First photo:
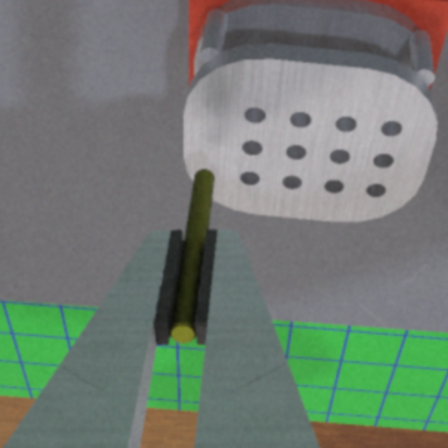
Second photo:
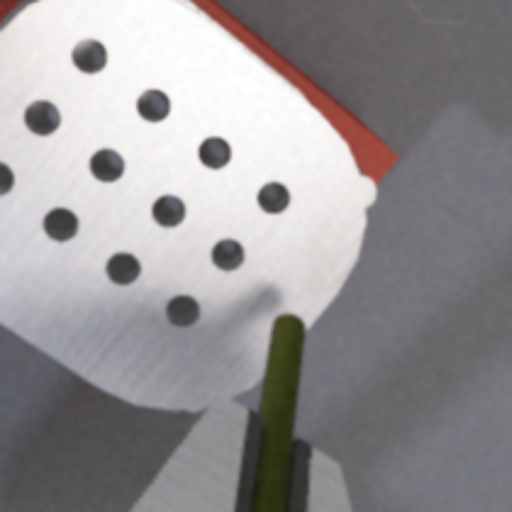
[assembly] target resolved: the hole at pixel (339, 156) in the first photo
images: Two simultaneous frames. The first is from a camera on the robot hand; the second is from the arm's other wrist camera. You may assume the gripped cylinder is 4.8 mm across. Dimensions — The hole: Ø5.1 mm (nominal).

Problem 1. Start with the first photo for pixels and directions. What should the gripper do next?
Swing the gripped cylinder's tail end 2° left and 16° away from the camera, pivoting on its tip. Shift the gripped cylinder 31.8 mm right and 1.8 mm away from the camera. Then slide it straight in.
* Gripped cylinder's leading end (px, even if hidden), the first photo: [204, 176]
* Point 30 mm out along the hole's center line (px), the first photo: [339, 252]
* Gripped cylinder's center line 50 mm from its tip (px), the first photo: [185, 315]
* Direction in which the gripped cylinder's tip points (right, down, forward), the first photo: [-0.01, -0.52, 0.85]
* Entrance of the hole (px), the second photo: [107, 165]
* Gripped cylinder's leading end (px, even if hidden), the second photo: [288, 326]
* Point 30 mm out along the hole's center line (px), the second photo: [111, 217]
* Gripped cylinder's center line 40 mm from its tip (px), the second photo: [265, 496]
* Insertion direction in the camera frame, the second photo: [-0.22, -0.34, 0.91]
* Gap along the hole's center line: 12.2 mm
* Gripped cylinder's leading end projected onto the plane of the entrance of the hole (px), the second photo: [277, 300]
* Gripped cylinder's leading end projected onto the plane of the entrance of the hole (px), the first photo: [210, 140]
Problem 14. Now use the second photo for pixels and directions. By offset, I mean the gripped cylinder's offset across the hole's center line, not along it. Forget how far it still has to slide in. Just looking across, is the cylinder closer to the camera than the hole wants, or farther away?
farther away
